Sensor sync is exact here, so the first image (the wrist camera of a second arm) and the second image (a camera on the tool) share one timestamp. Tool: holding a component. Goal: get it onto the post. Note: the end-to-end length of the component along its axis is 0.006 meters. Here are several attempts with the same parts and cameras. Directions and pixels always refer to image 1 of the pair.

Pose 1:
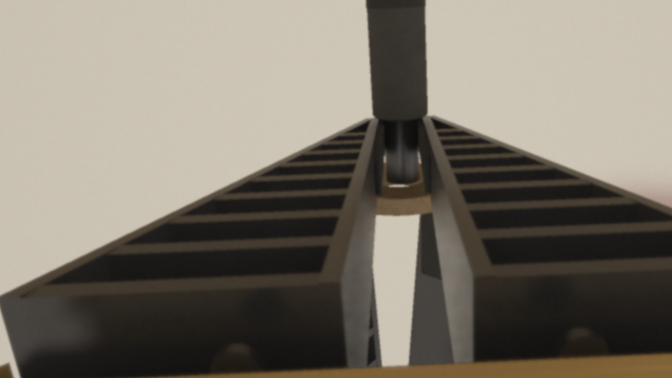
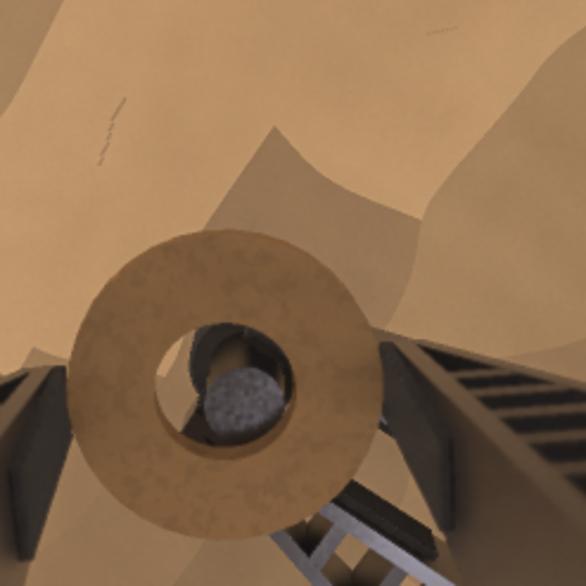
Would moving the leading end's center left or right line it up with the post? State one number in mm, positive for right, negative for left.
2
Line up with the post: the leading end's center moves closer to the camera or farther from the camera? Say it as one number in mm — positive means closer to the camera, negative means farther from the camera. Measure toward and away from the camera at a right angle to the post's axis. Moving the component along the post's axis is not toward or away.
4
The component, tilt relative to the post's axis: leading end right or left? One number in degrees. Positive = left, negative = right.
-2
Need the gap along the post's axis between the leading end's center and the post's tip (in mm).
1 mm

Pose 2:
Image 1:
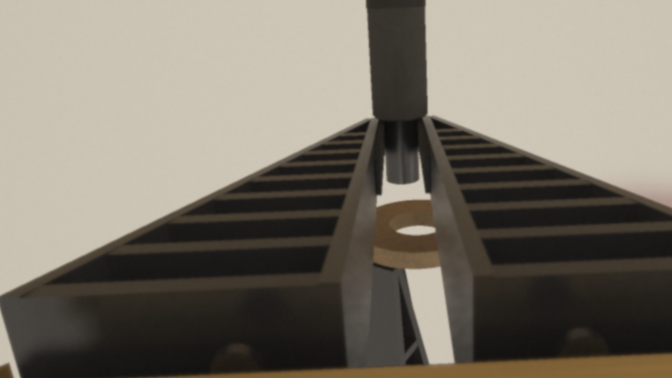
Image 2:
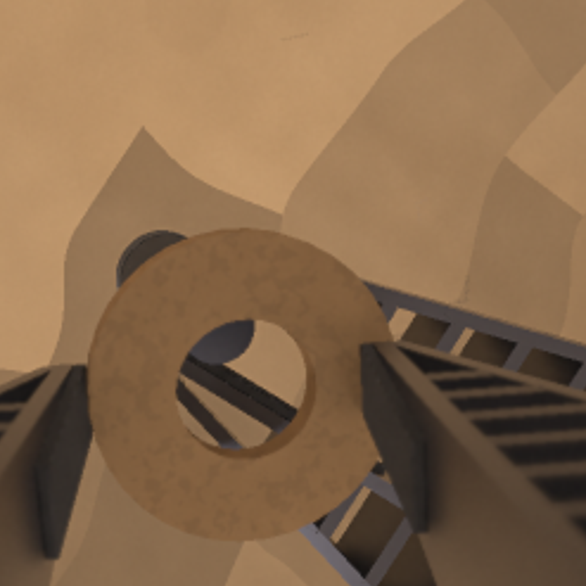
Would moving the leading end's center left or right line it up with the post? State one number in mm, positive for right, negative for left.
-4
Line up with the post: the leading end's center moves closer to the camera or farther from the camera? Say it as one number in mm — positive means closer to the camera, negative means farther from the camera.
-3
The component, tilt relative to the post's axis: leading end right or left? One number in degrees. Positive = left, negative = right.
0
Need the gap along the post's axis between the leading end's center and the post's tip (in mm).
14 mm

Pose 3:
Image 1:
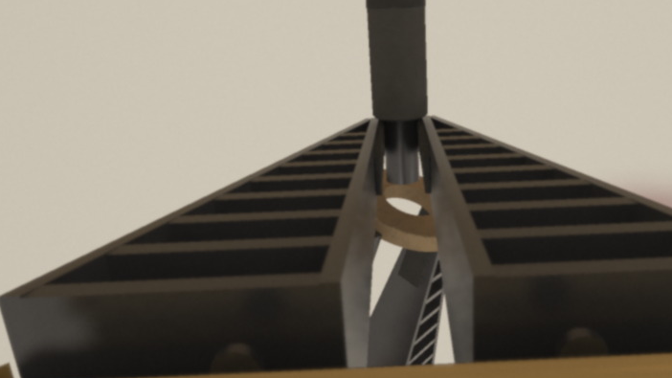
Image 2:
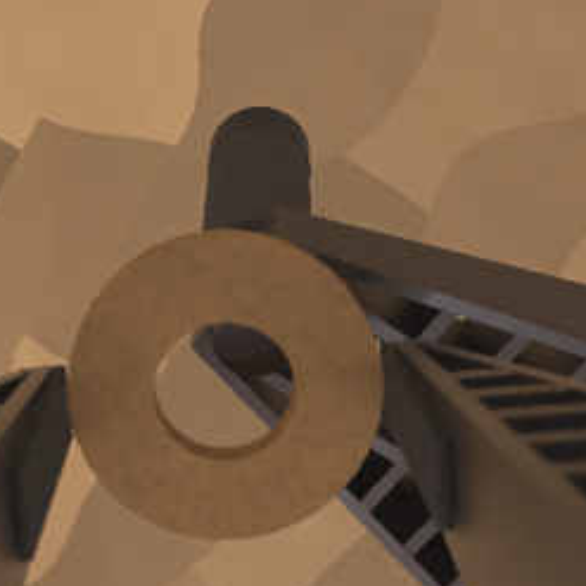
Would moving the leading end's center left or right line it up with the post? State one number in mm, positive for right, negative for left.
-2
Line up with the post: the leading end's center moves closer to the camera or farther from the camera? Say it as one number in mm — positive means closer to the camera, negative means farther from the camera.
3
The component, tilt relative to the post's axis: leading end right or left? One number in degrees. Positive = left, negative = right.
-19
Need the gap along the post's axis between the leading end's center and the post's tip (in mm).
8 mm

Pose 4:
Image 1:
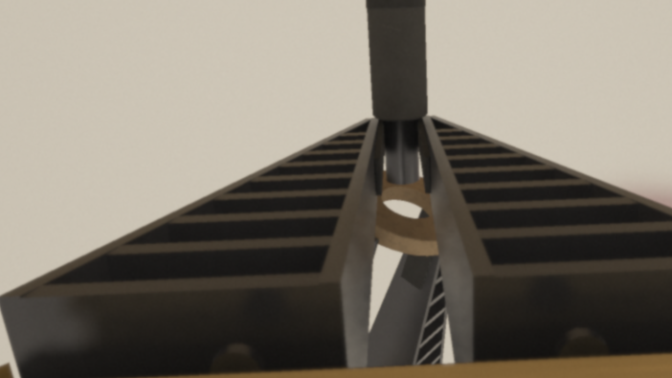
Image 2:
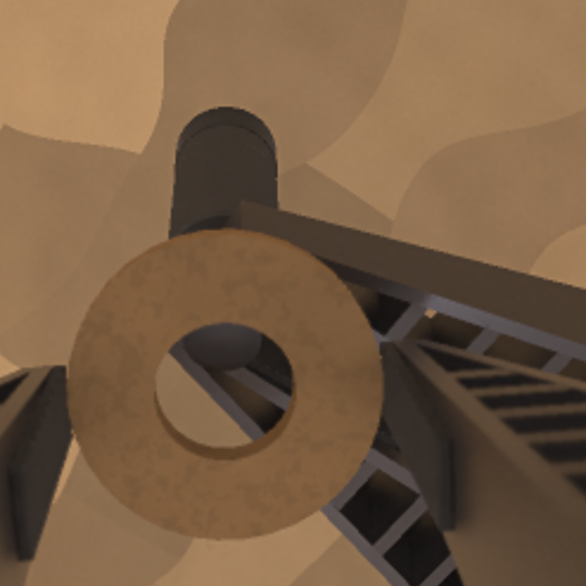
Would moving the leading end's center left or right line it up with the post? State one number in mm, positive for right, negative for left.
-2
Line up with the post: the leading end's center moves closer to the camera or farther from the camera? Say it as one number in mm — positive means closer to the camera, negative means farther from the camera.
-2
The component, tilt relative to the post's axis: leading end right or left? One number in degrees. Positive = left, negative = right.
-17
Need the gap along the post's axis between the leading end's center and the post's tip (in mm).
7 mm

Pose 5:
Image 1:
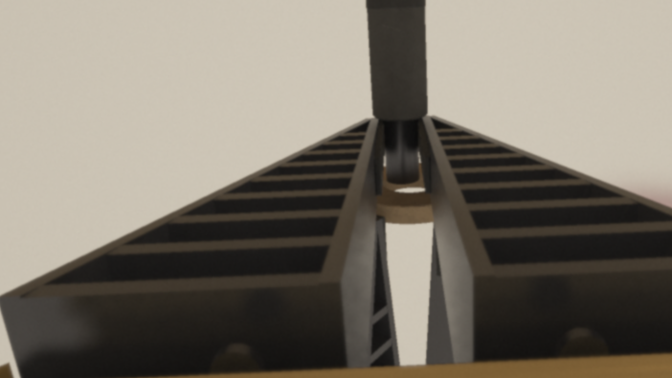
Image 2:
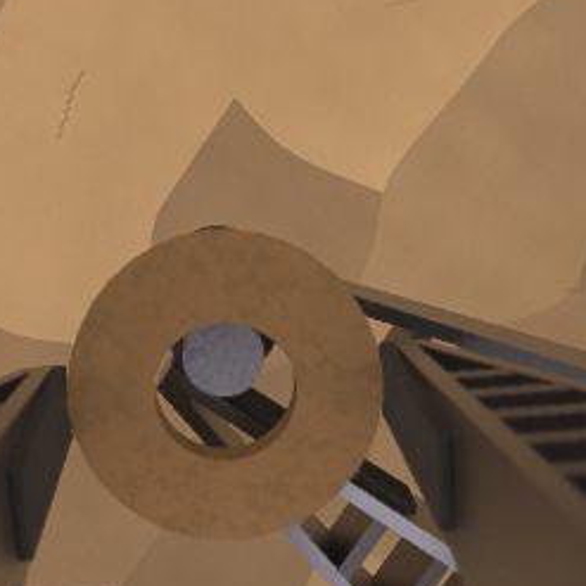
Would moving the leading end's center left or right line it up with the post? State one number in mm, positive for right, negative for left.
-3
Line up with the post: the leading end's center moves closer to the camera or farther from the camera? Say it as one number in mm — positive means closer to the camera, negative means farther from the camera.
-2
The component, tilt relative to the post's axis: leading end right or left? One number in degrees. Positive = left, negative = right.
0
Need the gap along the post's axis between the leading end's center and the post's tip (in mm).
0 mm

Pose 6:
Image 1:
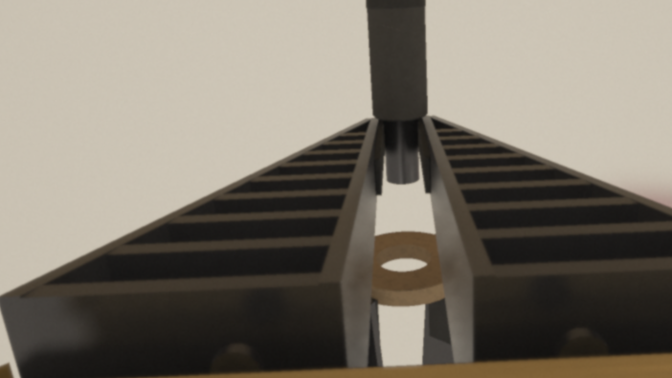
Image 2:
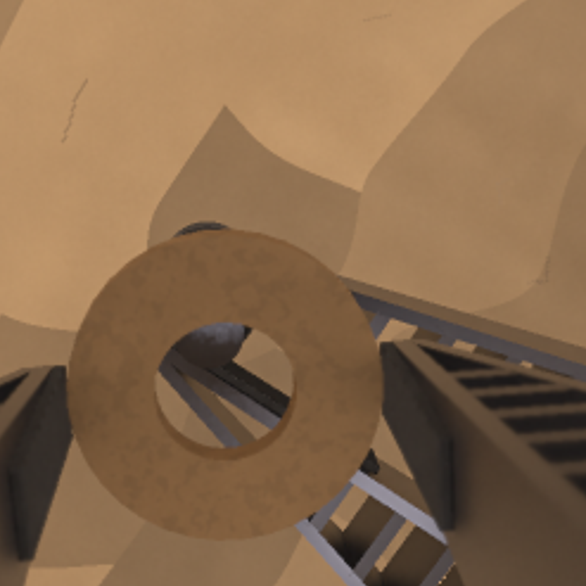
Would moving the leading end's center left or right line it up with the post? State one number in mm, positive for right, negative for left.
1
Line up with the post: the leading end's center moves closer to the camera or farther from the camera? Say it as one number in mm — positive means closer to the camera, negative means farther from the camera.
-2
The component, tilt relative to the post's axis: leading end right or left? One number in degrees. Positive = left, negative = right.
0
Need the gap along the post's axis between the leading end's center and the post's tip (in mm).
27 mm
